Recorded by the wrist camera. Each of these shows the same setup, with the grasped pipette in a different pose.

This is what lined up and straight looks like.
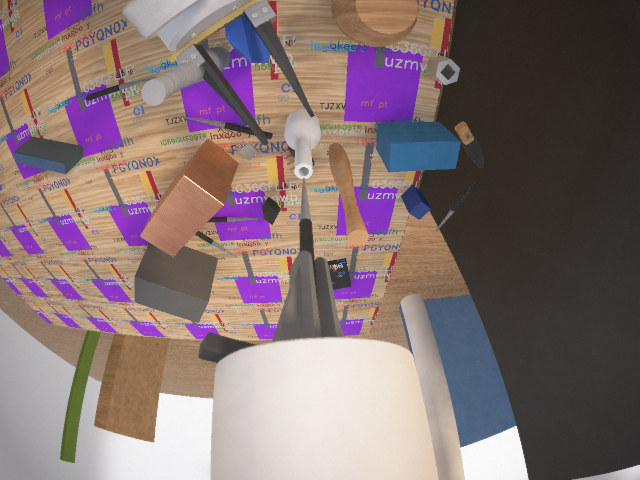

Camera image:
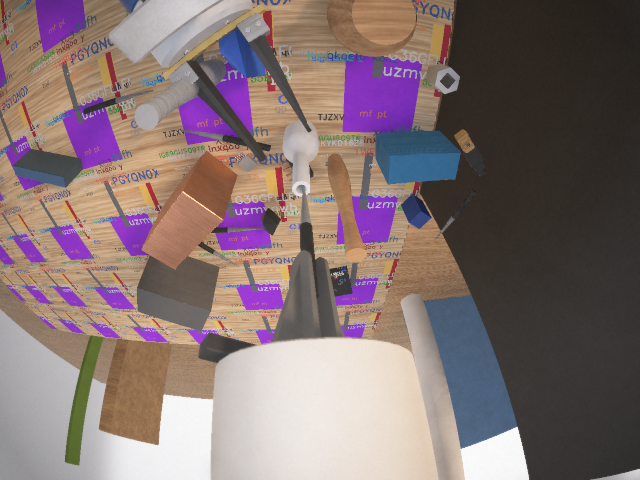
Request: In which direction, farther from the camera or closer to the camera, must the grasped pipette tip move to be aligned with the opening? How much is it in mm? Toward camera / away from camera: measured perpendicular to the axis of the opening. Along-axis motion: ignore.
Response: 2.8 mm farther
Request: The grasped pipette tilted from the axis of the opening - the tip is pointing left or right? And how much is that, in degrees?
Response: 0°

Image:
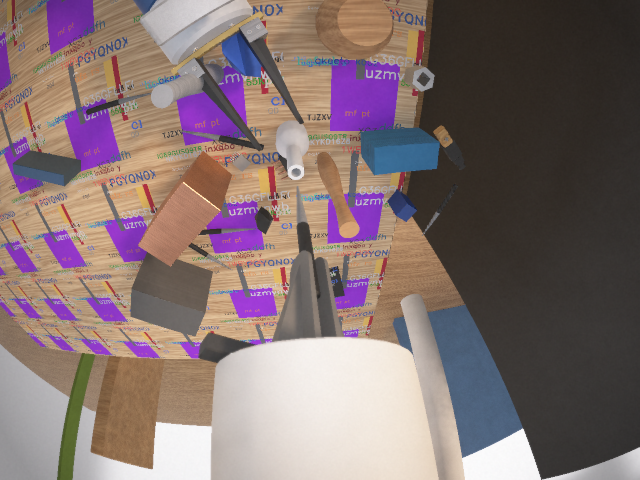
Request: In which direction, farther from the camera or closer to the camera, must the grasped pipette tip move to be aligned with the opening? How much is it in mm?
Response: 0.2 mm farther
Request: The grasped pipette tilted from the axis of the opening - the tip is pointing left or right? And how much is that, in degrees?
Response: 0°

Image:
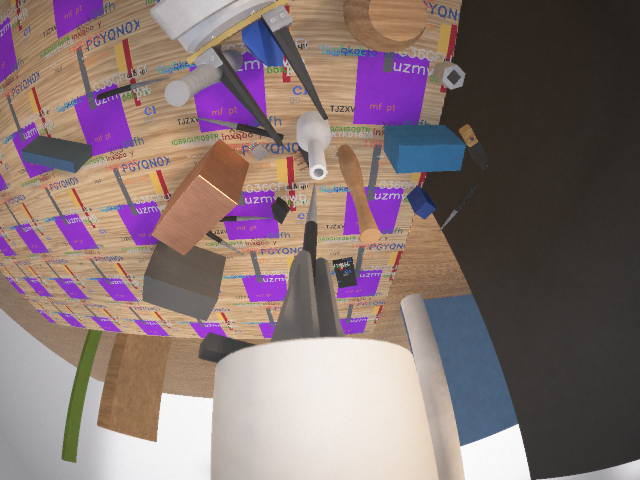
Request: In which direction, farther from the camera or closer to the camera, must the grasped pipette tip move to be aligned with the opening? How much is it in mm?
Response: 0.5 mm farther
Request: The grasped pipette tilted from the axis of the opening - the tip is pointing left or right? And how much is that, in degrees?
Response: 5° right

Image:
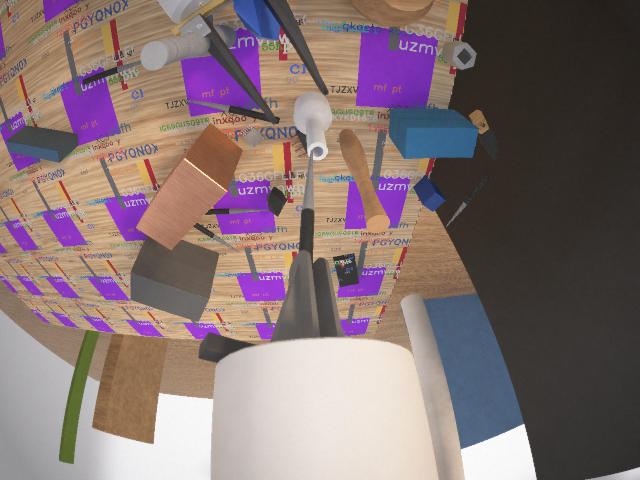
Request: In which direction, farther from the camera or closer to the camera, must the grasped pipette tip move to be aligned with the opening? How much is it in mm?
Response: 3.0 mm farther
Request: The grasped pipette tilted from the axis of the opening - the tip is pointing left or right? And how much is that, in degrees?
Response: 6° right

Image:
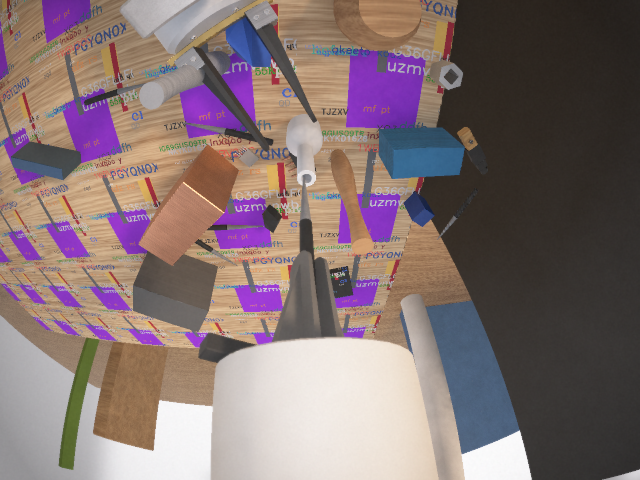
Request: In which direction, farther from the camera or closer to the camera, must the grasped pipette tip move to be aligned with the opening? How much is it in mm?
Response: 1.2 mm farther
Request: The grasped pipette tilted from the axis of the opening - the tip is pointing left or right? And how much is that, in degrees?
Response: 0°

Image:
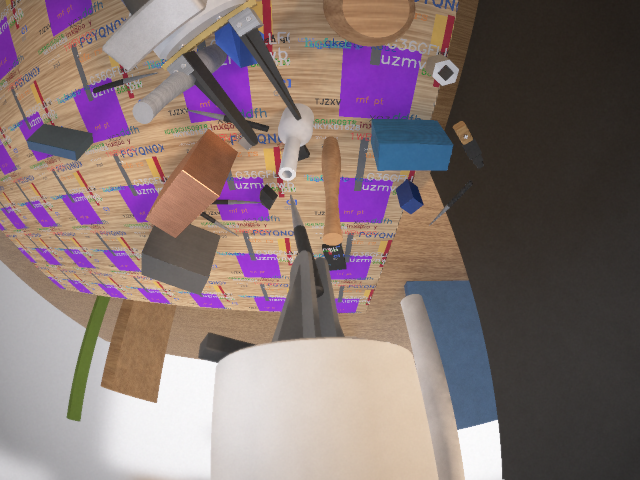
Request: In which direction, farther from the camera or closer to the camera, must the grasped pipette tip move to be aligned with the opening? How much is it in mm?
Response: 1.1 mm closer
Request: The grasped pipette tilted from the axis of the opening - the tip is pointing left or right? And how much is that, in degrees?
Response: 9° left

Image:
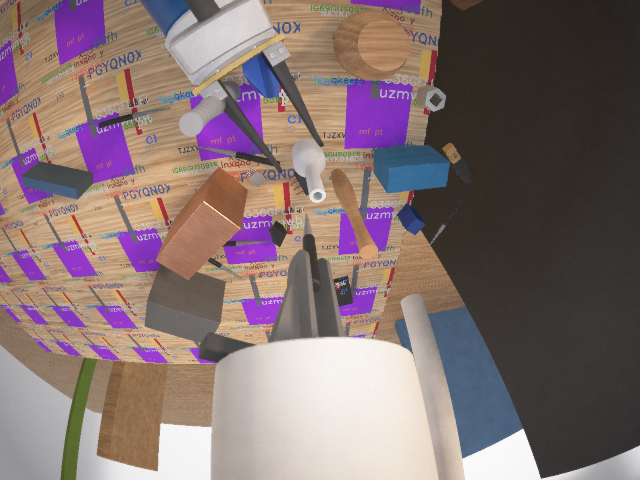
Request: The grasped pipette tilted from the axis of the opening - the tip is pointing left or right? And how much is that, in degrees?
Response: 1° right
